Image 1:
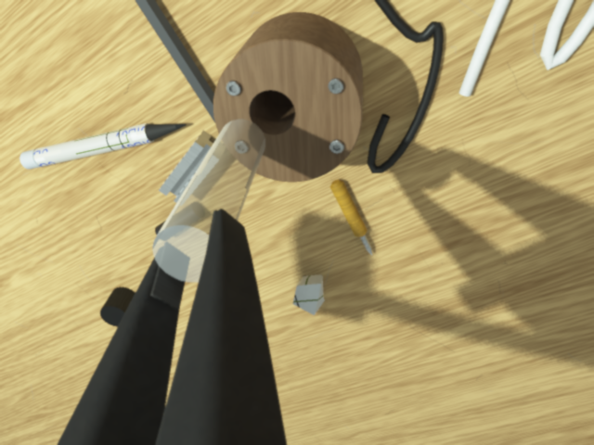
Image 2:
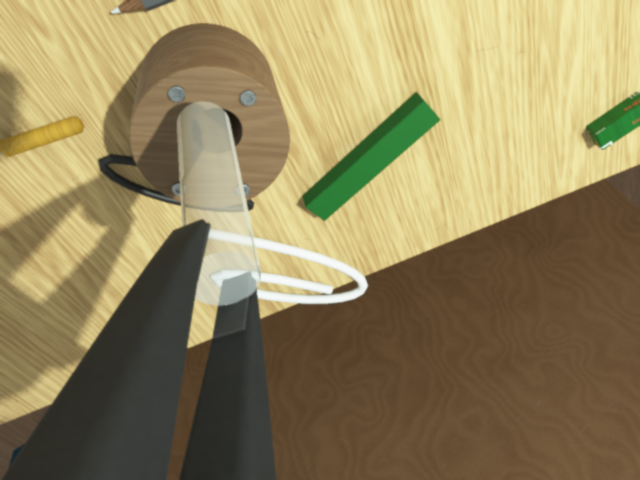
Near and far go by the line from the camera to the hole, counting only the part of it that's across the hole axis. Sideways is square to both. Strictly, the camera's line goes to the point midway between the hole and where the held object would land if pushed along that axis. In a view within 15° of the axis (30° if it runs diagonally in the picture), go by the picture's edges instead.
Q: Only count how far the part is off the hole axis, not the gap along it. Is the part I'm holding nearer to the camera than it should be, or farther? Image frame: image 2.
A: It's nearer than it should be.

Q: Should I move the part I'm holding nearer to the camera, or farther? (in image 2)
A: I should move it farther.

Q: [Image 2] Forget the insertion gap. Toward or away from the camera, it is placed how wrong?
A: Too much toward the camera

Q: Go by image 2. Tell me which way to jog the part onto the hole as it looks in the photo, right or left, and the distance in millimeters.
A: Right, 5.5 millimeters

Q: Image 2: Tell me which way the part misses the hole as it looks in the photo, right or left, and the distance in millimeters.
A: Left, 5.5 millimeters

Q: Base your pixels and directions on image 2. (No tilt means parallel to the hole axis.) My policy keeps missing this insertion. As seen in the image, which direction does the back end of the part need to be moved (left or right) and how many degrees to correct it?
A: Left, 2.4 degrees

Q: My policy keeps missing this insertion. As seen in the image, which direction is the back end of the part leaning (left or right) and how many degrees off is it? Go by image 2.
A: Right, 2.4 degrees

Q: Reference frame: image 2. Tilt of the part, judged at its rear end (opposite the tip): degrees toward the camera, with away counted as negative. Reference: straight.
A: -1.8°

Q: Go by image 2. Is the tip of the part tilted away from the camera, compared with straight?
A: No

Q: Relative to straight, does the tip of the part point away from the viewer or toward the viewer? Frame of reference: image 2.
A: toward
